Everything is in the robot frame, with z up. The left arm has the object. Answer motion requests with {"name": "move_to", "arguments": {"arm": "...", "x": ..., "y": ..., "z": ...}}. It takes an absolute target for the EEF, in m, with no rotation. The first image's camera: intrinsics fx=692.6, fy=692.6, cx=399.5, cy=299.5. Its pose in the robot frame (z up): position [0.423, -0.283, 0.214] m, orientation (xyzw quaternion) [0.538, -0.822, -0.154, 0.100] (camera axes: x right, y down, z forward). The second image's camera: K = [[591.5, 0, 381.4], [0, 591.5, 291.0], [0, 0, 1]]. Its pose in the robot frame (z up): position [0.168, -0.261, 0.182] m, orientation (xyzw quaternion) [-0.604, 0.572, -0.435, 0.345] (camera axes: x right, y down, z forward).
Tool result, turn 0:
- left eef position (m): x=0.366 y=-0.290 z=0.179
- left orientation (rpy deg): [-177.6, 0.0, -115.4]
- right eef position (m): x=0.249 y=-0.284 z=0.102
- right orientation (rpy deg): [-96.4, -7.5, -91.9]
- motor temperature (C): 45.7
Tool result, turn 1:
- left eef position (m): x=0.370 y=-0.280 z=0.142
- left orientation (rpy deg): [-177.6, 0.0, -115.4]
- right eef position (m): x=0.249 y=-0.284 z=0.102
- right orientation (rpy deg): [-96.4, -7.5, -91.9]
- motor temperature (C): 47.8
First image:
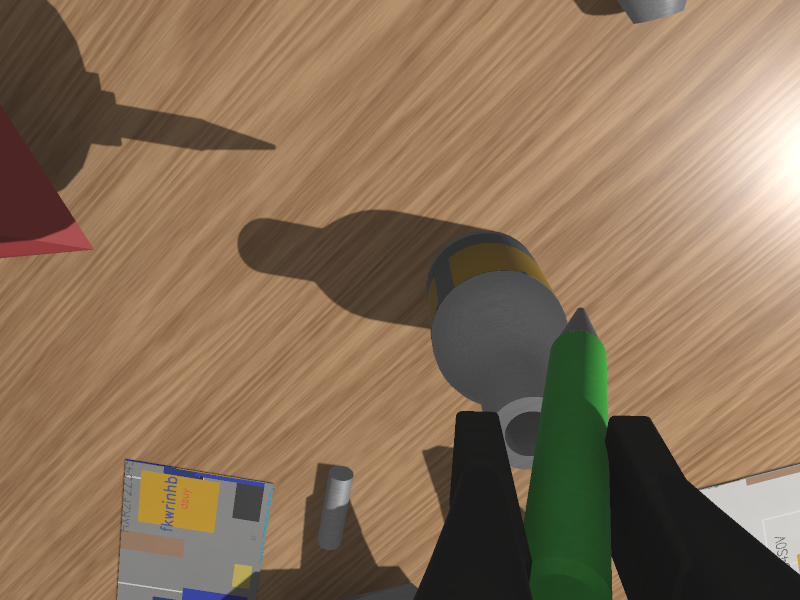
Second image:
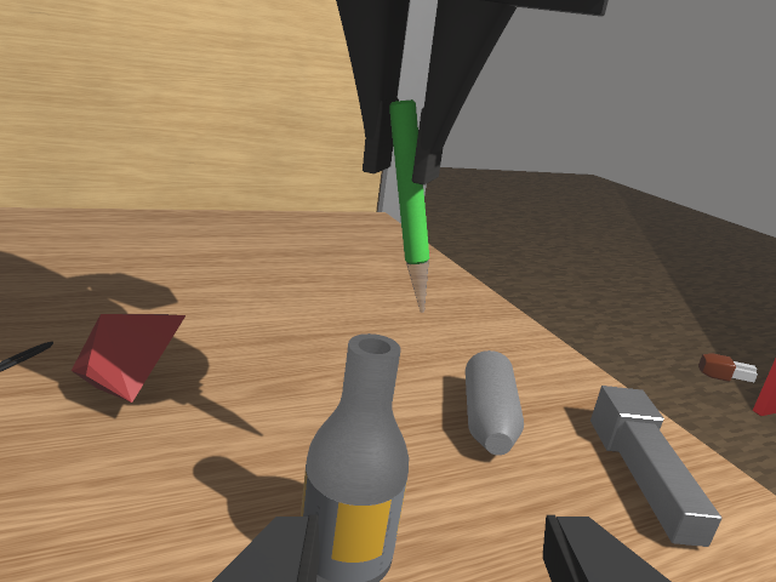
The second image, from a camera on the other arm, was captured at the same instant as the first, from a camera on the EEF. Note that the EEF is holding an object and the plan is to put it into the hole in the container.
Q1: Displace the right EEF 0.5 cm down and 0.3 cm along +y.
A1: {"name": "move_to", "arguments": {"arm": "right", "x": 0.249, "y": -0.281, "z": 0.097}}
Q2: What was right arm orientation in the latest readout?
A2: [-96.4, -7.5, -91.9]
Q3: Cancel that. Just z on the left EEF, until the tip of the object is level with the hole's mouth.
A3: {"name": "move_to", "arguments": {"arm": "left", "x": 0.370, "y": -0.280, "z": 0.139}}
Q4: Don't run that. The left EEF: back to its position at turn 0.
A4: {"name": "move_to", "arguments": {"arm": "left", "x": 0.366, "y": -0.290, "z": 0.179}}
